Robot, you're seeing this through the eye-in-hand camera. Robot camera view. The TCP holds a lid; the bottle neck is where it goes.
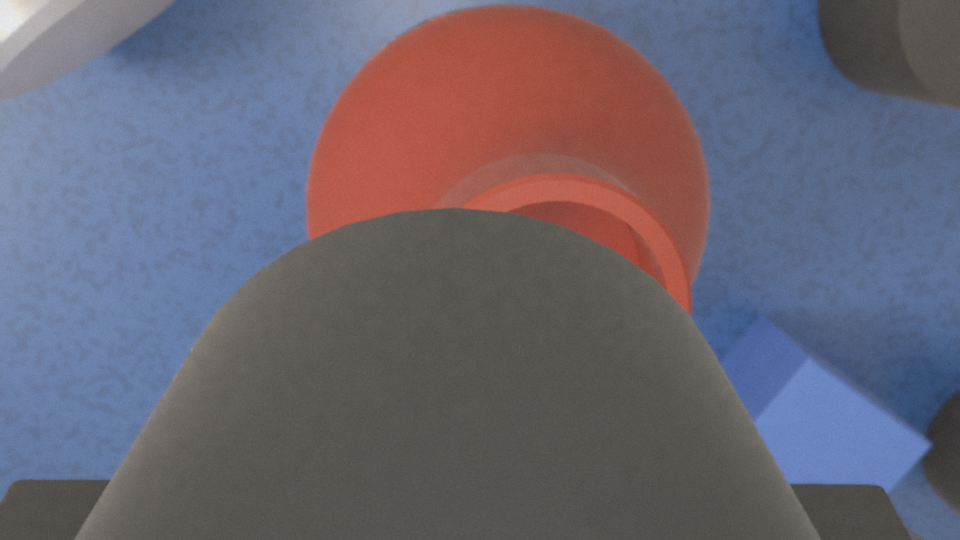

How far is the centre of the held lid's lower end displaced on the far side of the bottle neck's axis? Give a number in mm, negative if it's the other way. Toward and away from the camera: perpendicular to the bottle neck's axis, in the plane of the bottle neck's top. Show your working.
Leading end at (453, 472), bottle neck at (553, 315)
Gap along the axis ≈ 39.6 mm
Pushed straight on, it lands at (439, 288)
Its miss has a component of 55.5 px closer to the camera
Scale that way ≈ 8.45 px/mm
Offset = 55.5 / 8.45 = 6.6 mm
Final answer: -6.6

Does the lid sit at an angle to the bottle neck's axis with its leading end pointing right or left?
right

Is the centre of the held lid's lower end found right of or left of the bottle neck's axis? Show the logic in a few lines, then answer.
Leading end at (453, 472), bottle neck at (553, 315)
Gap along the axis ≈ 39.6 mm
Pushed straight on, it lands at (439, 288)
Its miss has a component of 102.5 px left
Scale that way ≈ 8.96 px/mm
Offset = 102.5 / 8.96 = 11.4 mm
Final answer: left

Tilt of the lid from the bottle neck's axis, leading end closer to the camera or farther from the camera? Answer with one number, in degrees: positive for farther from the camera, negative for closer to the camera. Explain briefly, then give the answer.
If it were straight, the lid would be seen about 30° from end-on
It's seen about 36° from end-on
Its tail end leans 36 - 30 = 6° farther from the camera, so its leading end points closer to the camera
Final answer: -6
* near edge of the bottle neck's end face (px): (520, 185)
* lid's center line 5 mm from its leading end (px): (452, 522)
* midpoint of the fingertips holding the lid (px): (452, 534)
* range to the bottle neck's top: 9.7 cm
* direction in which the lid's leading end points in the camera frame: [-0.02, -0.38, 0.92]
